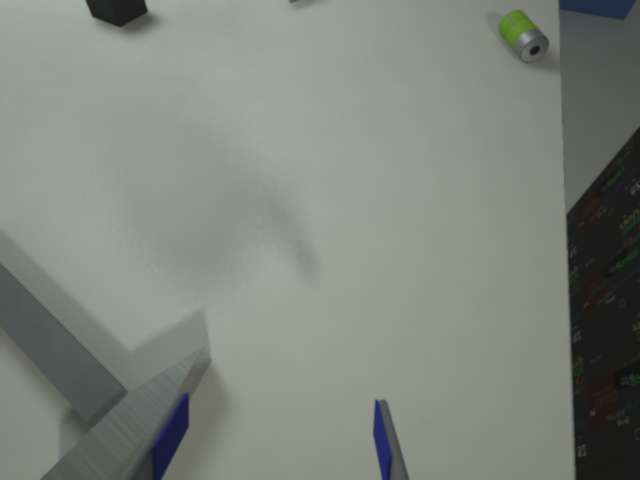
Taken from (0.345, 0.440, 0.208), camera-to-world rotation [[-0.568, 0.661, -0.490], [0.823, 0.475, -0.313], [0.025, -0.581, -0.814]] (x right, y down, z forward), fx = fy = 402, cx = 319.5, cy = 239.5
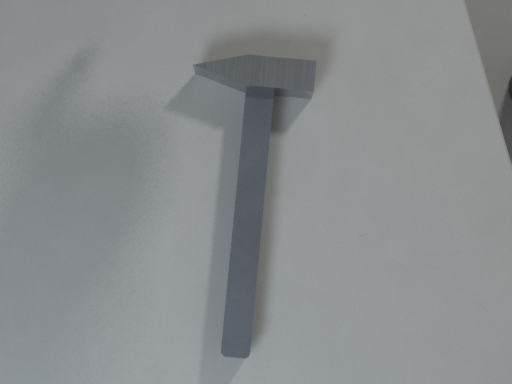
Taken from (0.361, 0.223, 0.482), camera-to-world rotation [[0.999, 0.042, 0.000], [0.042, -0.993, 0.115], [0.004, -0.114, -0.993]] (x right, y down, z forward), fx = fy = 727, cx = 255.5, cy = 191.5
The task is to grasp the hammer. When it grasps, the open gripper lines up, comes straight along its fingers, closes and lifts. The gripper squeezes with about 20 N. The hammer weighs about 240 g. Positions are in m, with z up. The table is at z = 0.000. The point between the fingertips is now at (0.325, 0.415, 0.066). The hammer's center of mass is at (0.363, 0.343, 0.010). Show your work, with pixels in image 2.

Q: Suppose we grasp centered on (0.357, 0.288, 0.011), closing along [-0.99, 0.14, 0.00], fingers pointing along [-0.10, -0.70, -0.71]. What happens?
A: Open fingertips: (204, 166) and (296, 183)
Their height above the table: 0.011 m
Way in: clear.
The fingers overlap it by 0.012 m from their tips.
Width at the pads: 0.019 m
Once gripped, the pads press on it about 5° from head-on.
Weight: about 240 g
Center of mass: (263, 93)
The pads can hold that.
Answer: It's held firmly, and lifts cleanly.
